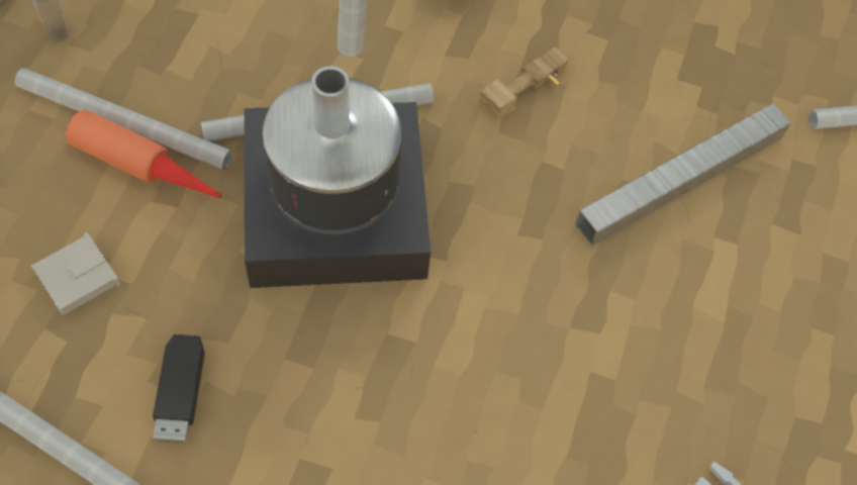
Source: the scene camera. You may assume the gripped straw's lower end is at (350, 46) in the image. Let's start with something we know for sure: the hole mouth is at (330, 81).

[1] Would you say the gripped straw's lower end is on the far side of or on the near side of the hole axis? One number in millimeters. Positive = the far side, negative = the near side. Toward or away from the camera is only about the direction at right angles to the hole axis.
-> 5
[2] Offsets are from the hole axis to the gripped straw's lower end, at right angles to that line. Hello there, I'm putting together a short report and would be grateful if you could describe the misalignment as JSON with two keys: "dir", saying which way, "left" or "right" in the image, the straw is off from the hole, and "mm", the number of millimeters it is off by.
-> {"dir": "right", "mm": 8}
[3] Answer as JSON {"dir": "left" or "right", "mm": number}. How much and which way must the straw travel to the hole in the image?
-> {"dir": "left", "mm": 8}
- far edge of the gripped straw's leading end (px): (349, 36)
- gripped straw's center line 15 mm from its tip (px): (351, 21)
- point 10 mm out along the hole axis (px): (329, 66)
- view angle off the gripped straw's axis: 39.7 deg
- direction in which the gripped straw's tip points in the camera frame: [-0.10, 0.49, 0.86]
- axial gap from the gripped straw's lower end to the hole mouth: 16 mm
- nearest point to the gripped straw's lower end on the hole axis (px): (329, 56)
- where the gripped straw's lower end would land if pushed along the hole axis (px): (350, 70)
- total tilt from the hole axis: 3.0 deg
